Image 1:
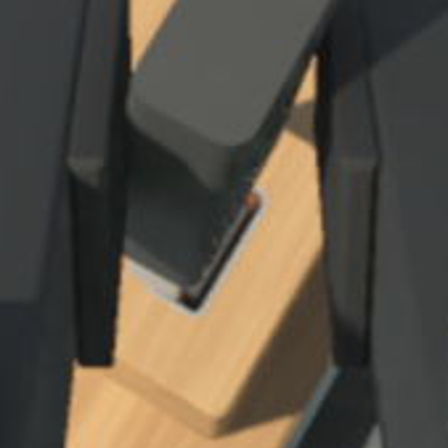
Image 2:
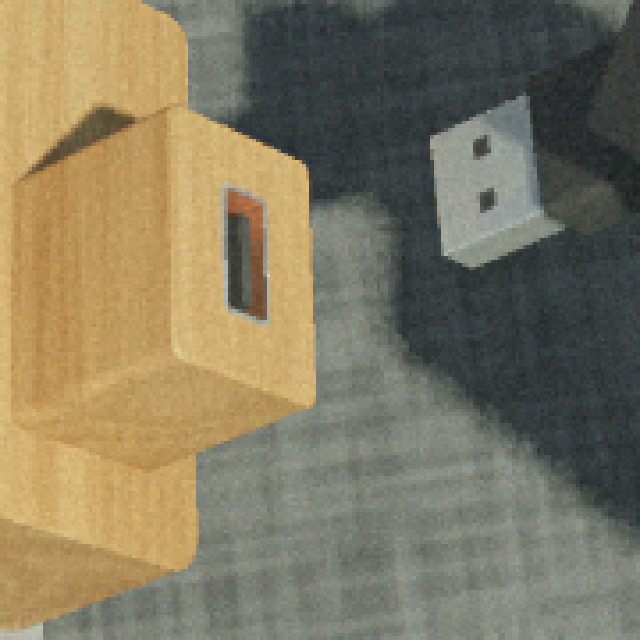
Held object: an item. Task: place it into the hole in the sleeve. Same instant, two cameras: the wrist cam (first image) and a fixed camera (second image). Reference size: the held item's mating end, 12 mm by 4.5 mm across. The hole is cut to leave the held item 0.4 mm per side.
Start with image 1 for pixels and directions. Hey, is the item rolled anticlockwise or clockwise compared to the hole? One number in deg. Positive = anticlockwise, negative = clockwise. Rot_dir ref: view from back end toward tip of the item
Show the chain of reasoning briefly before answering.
Across its tip, its midline runs from (163, 206) to (213, 234)
Matched to the hole, that would run from (164, 205) to (212, 235)
So it's rolled about 2° anticlockwise
Final answer: +2
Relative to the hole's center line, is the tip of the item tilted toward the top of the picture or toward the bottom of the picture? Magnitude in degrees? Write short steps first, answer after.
Tip at (188, 220)
50 mm back along its center line: (246, 12)
If it were straight, that would be at (198, 14)
The difference has a component of 2.2 px toward the top of the picture
At about 18.15 px/mm, that's 2.2 / 18.15 = 0.1 mm
Its back end leans asin(0.1 / 50) = 0° that way
Final answer: 0°
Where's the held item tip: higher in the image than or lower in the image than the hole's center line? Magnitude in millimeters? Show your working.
Tip at (188, 220), hole at (208, 241)
Gap along the axis ≈ 25.5 mm
Pushed straight in, it lands at (185, 279)
Its miss has a component of 38.1 px toward the bottom of the picture
Scale that way ≈ 10.78 px/mm
Offset = 38.1 / 10.78 = 3.5 mm
Final answer: lower, 3.5 mm
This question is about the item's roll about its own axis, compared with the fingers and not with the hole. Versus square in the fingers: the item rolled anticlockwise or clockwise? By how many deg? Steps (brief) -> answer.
Across its tip, its midline runs from (163, 206) to (213, 234)
Square in the fingers, that would run from (160, 219) to (216, 220)
So it's rolled about 29° clockwise
Final answer: clockwise, 29°
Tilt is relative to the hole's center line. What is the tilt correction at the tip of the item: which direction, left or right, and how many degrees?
Right, 3°
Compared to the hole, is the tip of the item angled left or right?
Left.
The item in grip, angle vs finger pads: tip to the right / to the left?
left
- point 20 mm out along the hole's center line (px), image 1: (213, 192)
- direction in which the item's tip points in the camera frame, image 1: [-0.08, 0.40, 0.91]
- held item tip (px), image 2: (450, 203)
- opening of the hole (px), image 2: (245, 254)
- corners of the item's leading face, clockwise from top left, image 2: (428, 136), (459, 152), (472, 270), (441, 256)
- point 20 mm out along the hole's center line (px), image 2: (402, 183)
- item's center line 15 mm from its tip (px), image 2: (583, 144)
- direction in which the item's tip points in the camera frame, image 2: [-0.82, 0.34, 0.46]
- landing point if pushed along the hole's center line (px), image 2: (246, 293)
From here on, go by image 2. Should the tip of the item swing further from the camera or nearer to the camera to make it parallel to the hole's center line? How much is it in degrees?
further, 3°
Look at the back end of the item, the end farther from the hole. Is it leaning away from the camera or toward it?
Away
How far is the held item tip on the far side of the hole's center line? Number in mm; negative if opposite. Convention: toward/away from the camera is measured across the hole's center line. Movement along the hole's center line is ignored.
-2.3
